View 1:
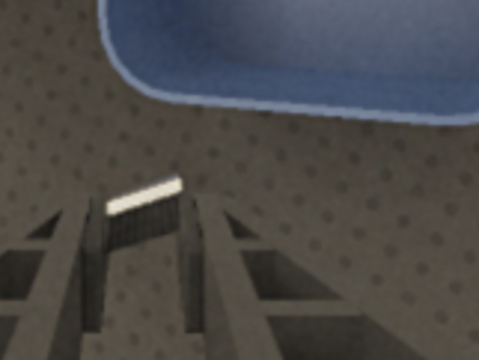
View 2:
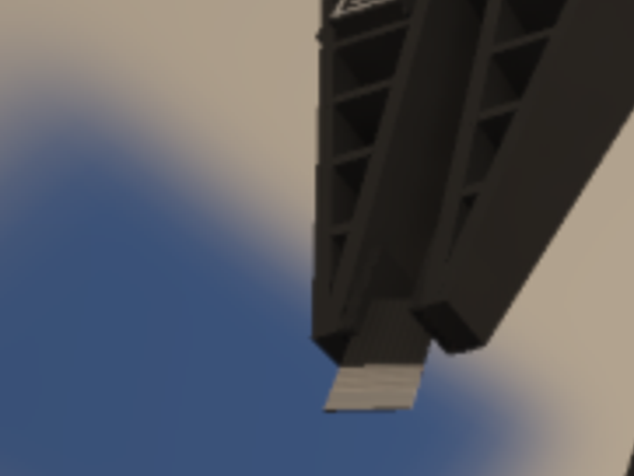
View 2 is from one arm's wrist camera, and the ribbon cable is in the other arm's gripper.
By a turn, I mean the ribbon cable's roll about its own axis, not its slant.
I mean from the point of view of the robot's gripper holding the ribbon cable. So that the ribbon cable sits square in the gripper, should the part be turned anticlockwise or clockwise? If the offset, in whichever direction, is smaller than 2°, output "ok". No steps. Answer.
clockwise
